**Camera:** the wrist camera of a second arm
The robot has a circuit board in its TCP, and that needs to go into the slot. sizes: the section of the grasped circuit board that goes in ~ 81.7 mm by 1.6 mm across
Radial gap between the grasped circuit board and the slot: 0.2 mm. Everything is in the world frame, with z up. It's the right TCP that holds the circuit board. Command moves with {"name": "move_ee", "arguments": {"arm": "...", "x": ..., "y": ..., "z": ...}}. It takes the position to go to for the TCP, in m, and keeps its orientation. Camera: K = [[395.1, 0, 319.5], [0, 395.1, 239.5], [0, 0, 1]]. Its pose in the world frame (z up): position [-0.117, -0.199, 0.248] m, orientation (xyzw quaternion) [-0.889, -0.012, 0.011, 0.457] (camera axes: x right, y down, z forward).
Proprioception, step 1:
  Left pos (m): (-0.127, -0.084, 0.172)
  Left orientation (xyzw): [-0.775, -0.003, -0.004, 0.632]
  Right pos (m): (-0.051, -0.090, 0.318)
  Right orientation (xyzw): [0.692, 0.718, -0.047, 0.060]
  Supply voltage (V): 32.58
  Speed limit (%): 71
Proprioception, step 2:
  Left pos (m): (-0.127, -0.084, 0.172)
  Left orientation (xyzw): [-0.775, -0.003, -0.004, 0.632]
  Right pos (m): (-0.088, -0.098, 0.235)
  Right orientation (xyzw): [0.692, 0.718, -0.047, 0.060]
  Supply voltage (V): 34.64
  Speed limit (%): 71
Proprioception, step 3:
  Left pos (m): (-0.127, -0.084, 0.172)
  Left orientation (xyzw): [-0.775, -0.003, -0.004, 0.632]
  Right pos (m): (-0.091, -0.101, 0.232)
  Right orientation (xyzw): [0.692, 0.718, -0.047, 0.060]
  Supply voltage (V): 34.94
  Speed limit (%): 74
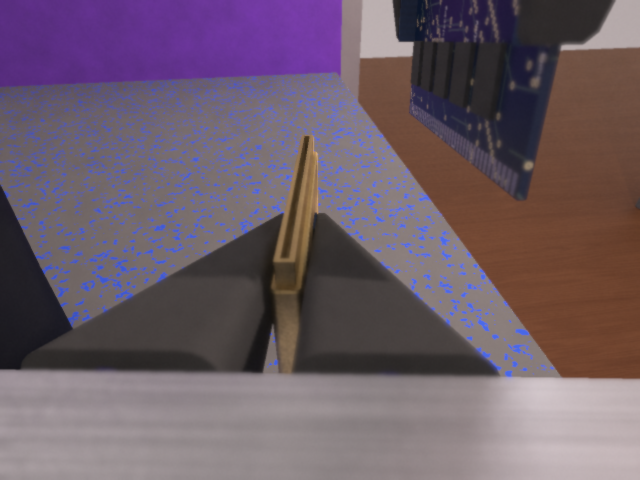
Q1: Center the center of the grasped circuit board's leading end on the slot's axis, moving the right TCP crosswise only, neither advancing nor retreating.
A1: {"name": "move_ee", "arguments": {"arm": "right", "x": -0.129, "y": -0.088, "z": 0.231}}
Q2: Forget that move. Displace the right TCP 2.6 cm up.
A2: {"name": "move_ee", "arguments": {"arm": "right", "x": -0.091, "y": -0.101, "z": 0.258}}
